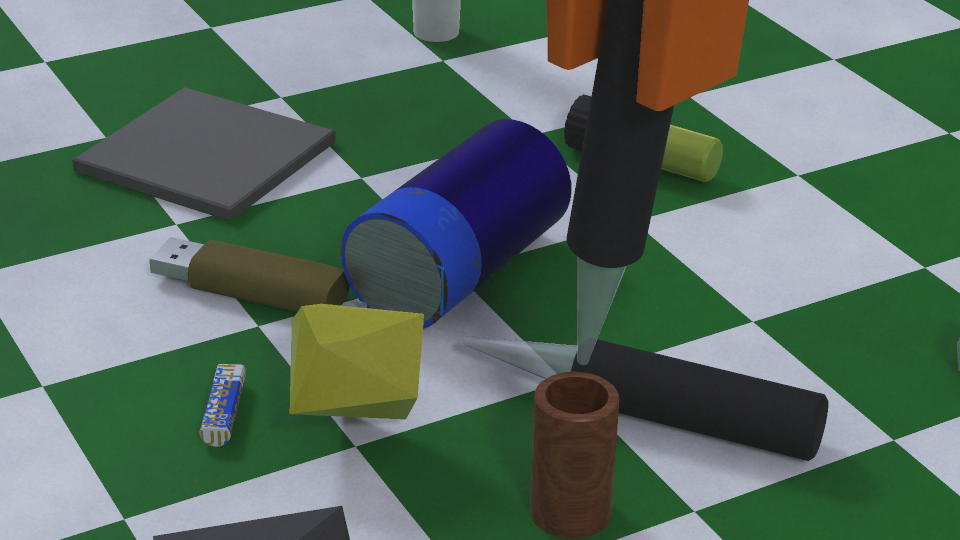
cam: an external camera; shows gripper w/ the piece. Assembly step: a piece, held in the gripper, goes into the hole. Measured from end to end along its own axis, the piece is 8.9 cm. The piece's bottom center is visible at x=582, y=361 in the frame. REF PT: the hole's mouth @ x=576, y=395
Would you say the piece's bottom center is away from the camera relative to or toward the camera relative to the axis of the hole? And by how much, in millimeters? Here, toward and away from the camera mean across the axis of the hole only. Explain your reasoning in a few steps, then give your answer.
Bottom at x=582, y=361, hole at x=576, y=395
Gap along the axis ≈ 9.6 mm
Pushed straight in, it lands at x=580, y=398
Its miss has a component of 3.3 px toward the camera
Scale that way ≈ 2.72 px/mm
Offset = 3.3 / 2.72 = 1.2 mm
So: Toward, 1.2 mm
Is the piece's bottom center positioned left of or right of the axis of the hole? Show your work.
Bottom at x=582, y=361, hole at x=576, y=395
Gap along the axis ≈ 9.6 mm
Pushed straight in, it lands at x=580, y=398
Its miss has a component of 4.1 px right
Scale that way ≈ 4.65 px/mm
Offset = 4.1 / 4.65 = 0.9 mm
So: Right
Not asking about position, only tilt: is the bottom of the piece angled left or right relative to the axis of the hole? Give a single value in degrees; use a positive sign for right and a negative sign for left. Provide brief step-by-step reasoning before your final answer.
Bottom at x=582, y=361
50 mm back along its center line: x=620, y=165
If it were straight, that would be at x=593, y=155
The difference has a component of 27.0 px right
At about 5.06 px/mm, that's 27.0 / 5.06 = 5.3 mm
Its tail end leans asin(5.3 / 50) = 6° that way, so its bottom points left
So: -6
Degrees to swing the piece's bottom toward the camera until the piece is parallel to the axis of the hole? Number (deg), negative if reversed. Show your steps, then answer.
Bottom at x=582, y=361
50 mm back along its center line: x=620, y=165
If it were straight, that would be at x=593, y=155
The difference has a component of 6.8 px toward the camera
At about 2.44 px/mm, that's 6.8 / 2.44 = 2.8 mm
Its tail end leans asin(2.8 / 50) = 3° that way, so its bottom points away from the camera
So: 3
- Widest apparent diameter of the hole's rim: 63 px
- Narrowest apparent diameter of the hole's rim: 37 px
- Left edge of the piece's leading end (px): x=577, y=361
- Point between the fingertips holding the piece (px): x=641, y=67
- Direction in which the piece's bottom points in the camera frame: [-0.12, 0.80, 0.58]
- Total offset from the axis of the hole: 1.5 mm
